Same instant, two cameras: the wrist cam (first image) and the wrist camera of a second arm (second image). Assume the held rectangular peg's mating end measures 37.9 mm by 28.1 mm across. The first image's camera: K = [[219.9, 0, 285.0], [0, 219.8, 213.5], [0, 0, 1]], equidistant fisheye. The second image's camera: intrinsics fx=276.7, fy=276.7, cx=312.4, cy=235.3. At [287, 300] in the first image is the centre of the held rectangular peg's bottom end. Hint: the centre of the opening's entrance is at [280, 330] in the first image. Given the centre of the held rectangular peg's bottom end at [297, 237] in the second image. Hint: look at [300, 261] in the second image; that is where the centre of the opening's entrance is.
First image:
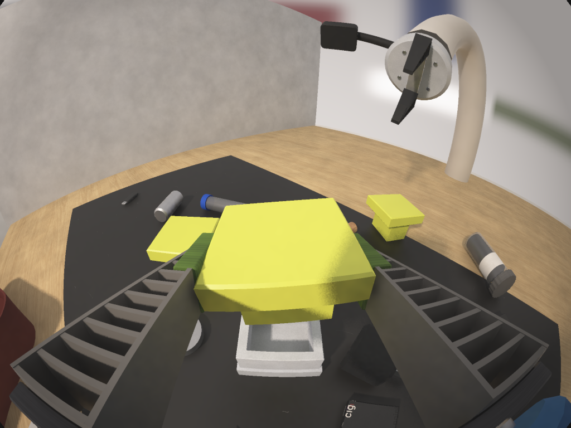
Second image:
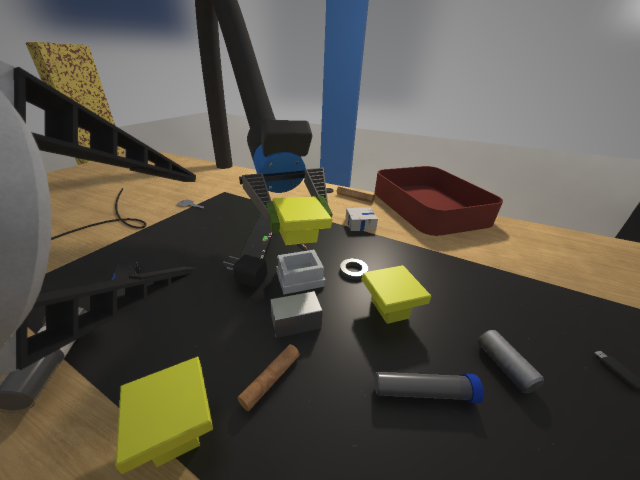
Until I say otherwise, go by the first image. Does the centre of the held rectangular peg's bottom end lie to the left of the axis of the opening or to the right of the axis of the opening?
right

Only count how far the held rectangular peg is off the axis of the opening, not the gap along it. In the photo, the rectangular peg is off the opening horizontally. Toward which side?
The right side

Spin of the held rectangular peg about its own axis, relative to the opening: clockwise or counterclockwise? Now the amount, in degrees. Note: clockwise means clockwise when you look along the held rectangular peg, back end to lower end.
counterclockwise, 2 degrees

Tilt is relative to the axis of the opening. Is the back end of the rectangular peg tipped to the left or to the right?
left

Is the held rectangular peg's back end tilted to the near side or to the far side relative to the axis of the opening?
far side

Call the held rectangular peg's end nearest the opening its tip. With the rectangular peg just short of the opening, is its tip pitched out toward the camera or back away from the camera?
Out toward the camera
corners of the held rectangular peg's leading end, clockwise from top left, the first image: [252, 283], [319, 278], [328, 318], [248, 324]
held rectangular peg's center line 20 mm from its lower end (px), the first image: [284, 270]
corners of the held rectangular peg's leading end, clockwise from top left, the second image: [280, 232], [308, 230], [315, 242], [286, 245]
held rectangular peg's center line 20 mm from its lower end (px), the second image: [299, 223]
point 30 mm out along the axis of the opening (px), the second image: [300, 240]
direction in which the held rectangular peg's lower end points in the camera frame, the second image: [-0.13, 0.82, 0.55]
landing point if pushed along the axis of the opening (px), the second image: [298, 260]
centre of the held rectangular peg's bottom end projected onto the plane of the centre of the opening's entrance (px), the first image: [284, 332]

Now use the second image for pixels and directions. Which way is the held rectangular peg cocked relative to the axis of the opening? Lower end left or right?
left
